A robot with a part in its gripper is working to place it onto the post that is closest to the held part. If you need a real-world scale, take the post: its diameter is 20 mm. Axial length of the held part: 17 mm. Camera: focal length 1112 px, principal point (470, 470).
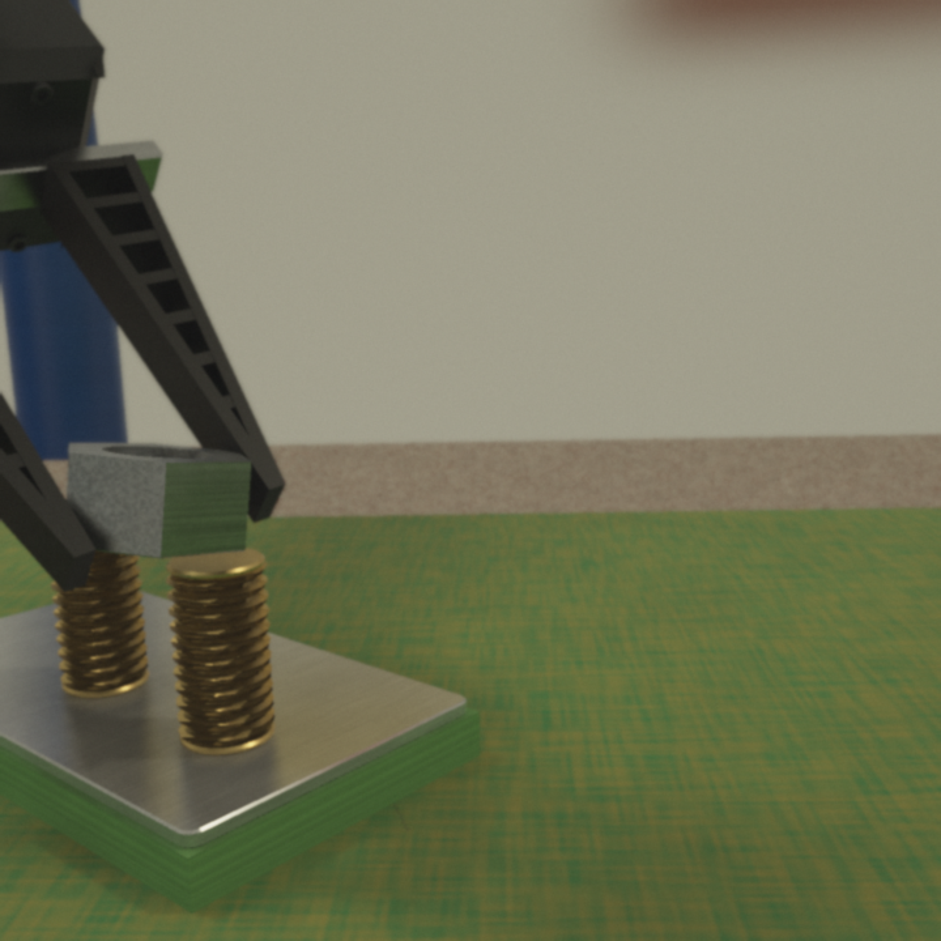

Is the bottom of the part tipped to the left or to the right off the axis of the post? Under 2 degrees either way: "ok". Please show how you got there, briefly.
Bottom at (153, 540)
10 mm back along its center line: (156, 488)
If it were straight, that would be at (149, 489)
The difference has a component of 7.1 px to the right
At about 5.49 px/mm, that's 7.1 / 5.49 = 1.3 mm
Its tail end leans asin(1.3 / 10) = 7° that way, so its bottom points to the left
Answer: left
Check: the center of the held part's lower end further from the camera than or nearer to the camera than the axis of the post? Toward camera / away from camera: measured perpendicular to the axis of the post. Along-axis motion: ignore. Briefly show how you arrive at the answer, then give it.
Bottom at (153, 540), post at (215, 559)
Gap along the axis ≈ 6.2 mm
Pushed straight on, it lands at (156, 571)
Its miss has a component of 7.4 px nearer to the camera
Scale that way ≈ 1.38 px/mm
Offset = 7.4 / 1.38 = 5.4 mm
Answer: nearer
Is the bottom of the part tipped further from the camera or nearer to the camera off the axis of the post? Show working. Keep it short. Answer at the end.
If it were straight, the part would be seen about 76° from end-on
It's seen about 80° from end-on
Its tail end leans 80 - 76 = 4° further from the camera, so its bottom points nearer to the camera
Answer: nearer
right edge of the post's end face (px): (261, 554)
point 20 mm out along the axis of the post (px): (208, 460)
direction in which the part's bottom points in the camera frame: [-0.08, 0.99, 0.09]
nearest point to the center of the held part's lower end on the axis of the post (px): (213, 528)
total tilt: 9 degrees
